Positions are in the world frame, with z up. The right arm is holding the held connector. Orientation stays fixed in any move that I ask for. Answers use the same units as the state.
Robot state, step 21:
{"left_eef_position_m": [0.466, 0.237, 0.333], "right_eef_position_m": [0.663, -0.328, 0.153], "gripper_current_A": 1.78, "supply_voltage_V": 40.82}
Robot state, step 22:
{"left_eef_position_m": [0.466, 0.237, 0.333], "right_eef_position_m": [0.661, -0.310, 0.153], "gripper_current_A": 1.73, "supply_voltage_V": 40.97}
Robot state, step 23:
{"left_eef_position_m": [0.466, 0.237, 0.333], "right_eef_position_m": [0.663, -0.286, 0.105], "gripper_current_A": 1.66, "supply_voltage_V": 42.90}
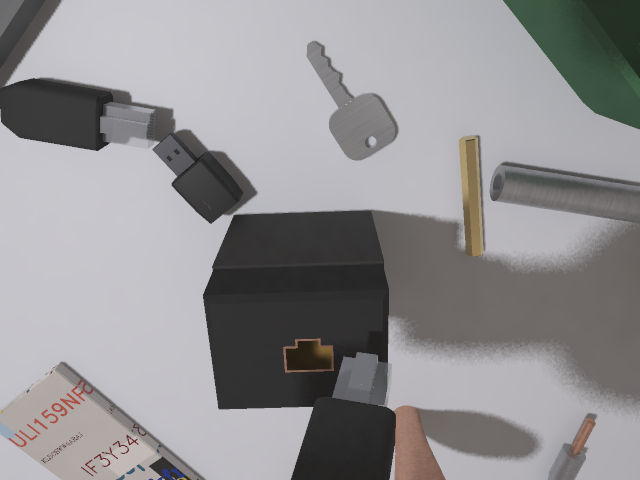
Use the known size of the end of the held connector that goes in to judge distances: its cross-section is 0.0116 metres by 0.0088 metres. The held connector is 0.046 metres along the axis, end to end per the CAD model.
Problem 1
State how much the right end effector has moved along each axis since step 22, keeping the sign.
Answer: [0.002, 0.024, -0.048]
